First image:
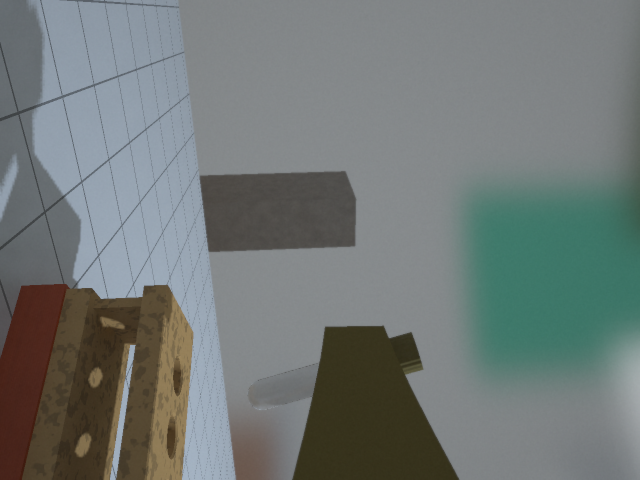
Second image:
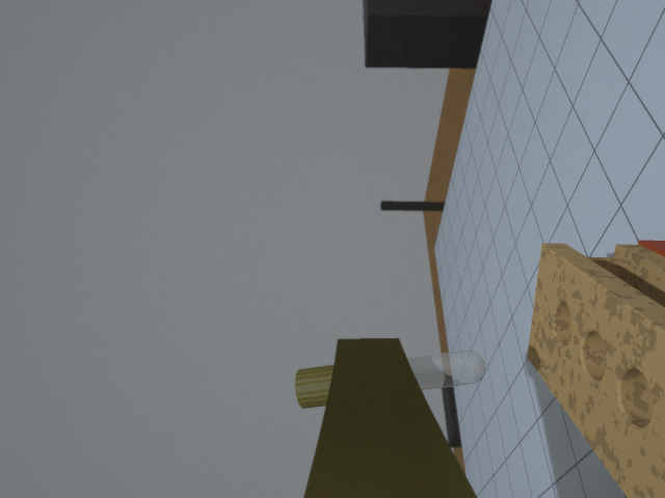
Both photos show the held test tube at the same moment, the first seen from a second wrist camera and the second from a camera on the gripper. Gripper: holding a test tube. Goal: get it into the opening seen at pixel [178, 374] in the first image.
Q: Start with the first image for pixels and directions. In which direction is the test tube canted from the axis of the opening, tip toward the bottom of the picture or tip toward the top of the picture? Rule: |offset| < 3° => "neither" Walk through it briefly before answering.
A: Tip at x=248, y=398
50 mm back along its center line: x=416, y=350
If it were straight, that would be at x=419, y=389
The difference has a component of 37.9 px toward the top of the picture
At about 3.61 px/mm, that's 37.9 / 3.61 = 10.5 mm
Its rear end leans asin(10.5 / 50) = 12° that way, so its tip points toward the bottom of the picture
Final answer: down
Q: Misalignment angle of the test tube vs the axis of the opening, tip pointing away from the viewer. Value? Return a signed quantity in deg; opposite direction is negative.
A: +12
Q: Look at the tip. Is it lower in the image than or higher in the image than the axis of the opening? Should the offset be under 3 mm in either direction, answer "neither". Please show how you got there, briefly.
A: Tip at x=248, y=398, opening at x=178, y=374
Gap along the axis ≈ 22.7 mm
Pushed straight in, it lands at x=169, y=402
Its miss has a component of 27.3 px toward the bottom of the picture
Scale that way ≈ 3.49 px/mm
Offset = 27.3 / 3.49 = 7.8 mm
Final answer: lower
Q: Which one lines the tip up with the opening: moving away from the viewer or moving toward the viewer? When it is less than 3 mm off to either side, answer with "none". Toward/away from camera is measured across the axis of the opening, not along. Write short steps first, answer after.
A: The first image: tip at x=248, y=398, opening at x=178, y=374
The second image: tip at x=485, y=364, opening at x=561, y=323
Let g be the gap along the axis, d the offset away from the first image's camera, and s the offset downward in the first image
s ≈ 7.8 mm
In the first image it looks 19.8 mm out along the axis: 0.97 g + 0.23 d - 0.01 s = 19.8
In the second image it looks 10.9 mm across the axis (down is positive): -0.99 d + 0.15 s = 10.9
Solving: g = 22.8 mm, d = -9.8 mm
Final answer: away
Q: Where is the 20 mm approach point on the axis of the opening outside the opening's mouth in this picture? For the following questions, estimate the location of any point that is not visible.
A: x=243, y=371
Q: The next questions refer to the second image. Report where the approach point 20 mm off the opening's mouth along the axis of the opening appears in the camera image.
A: x=487, y=322
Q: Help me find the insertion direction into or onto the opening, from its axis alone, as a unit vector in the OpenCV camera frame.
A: [1.00, 0.02, -0.02]
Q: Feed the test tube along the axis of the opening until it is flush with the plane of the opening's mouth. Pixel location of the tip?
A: x=574, y=366
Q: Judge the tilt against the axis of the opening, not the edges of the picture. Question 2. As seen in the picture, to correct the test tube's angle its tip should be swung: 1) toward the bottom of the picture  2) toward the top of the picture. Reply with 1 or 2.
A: 1
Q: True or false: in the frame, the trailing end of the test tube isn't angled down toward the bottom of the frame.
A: False
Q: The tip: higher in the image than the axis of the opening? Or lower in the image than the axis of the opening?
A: lower
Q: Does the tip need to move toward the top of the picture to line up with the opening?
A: yes
